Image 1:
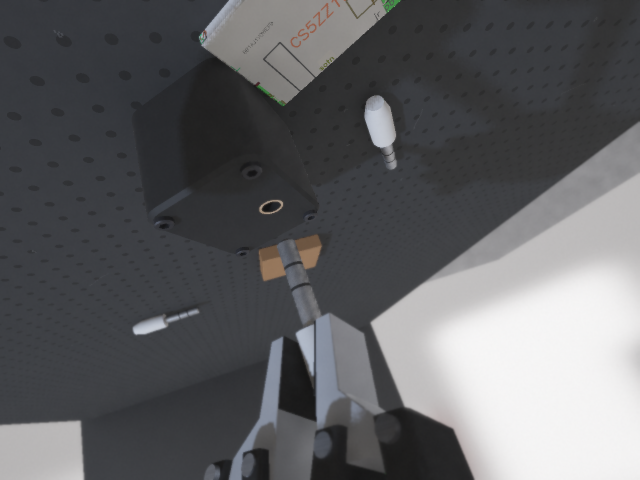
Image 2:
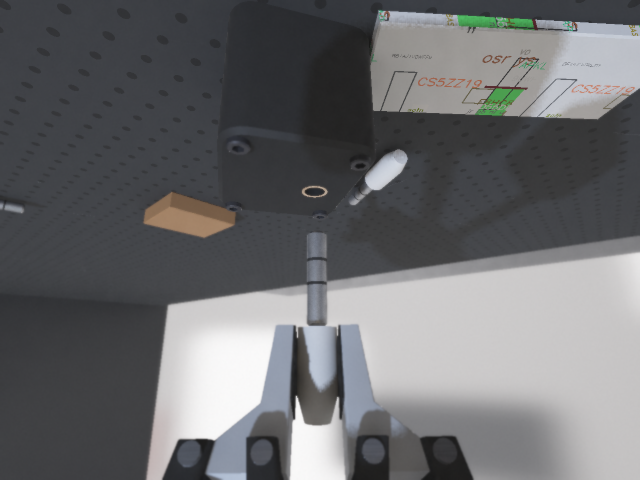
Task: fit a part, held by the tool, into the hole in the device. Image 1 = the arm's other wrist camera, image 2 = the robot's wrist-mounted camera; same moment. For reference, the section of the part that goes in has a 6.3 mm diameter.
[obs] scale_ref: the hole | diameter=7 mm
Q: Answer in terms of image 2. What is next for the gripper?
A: Move the part 0.7 mm to the left. Then push it straight in.
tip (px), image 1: [285, 241]
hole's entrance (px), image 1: [271, 207]
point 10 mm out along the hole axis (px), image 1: [279, 231]
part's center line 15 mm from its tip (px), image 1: [299, 282]
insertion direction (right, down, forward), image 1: [-0.33, -0.86, 0.38]
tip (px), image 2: [316, 232]
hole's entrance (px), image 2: [314, 191]
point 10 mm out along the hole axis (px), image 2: [314, 219]
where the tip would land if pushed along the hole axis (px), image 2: [316, 192]
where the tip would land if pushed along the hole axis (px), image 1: [273, 206]
